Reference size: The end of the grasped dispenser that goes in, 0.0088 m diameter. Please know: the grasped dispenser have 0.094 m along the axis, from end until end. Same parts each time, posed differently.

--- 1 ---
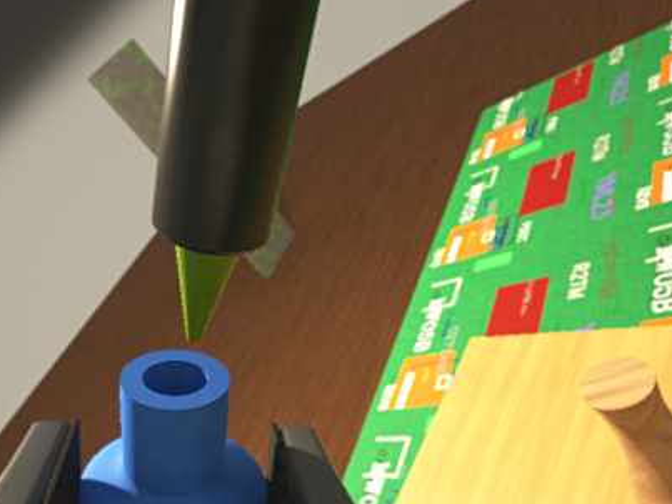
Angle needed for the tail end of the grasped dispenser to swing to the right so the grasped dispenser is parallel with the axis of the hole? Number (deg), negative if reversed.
-6
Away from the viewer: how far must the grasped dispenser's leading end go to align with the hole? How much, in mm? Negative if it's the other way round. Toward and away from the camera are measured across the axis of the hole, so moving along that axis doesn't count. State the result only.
8.8
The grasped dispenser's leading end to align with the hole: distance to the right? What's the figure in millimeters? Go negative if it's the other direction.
-2.5

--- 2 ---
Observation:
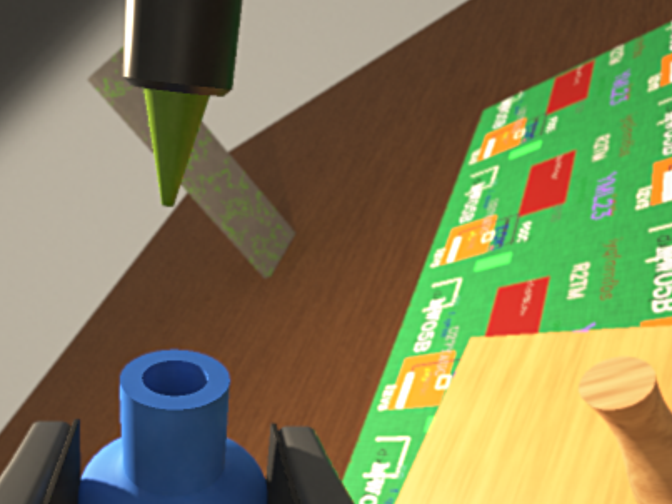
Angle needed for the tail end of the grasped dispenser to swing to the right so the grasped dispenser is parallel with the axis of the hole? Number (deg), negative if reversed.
-4
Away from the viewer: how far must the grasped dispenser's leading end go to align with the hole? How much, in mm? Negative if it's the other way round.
-3.7
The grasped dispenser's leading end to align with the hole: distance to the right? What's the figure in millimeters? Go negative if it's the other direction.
1.3

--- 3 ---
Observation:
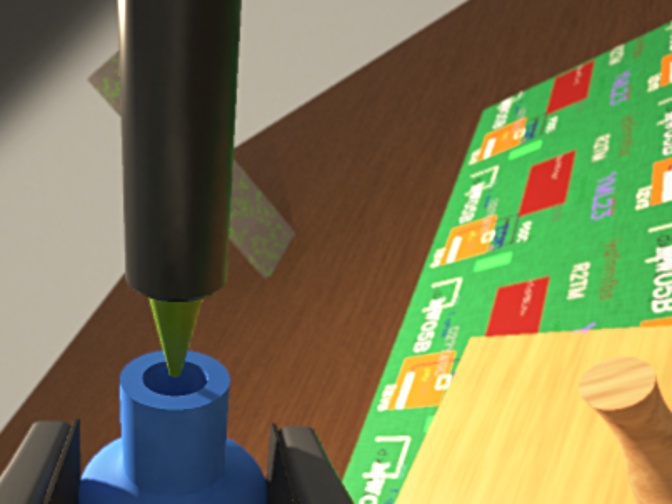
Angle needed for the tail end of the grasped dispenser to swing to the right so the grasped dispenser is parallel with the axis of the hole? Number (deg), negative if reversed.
0
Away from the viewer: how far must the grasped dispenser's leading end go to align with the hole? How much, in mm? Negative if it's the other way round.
0.0
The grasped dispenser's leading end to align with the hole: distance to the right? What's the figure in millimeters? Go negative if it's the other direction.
0.0
